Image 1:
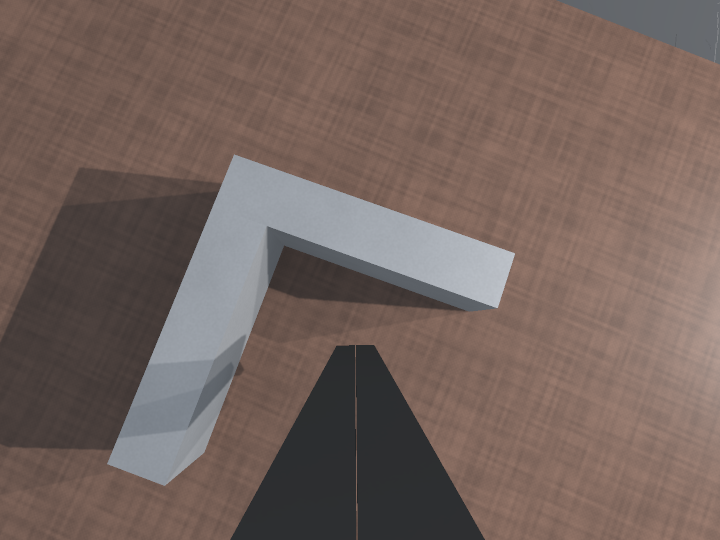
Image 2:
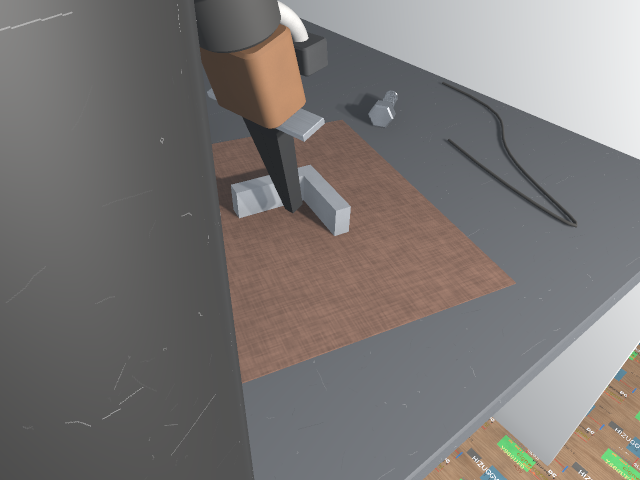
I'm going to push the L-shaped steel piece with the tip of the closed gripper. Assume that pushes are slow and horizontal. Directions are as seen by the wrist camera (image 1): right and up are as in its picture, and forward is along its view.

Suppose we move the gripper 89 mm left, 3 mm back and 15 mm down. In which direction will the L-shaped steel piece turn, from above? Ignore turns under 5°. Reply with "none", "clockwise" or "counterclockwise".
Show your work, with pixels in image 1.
The push goes from (355, 366) to (49, 419).
In image 1, it goes mostly left.
The center of mass is at (291, 285).
The push's line passes below the center of mass.
Pushing left, below the center of mass, turns it clockwise.
Answer: clockwise

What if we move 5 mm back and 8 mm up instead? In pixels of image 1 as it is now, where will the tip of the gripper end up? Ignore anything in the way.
(355, 342)
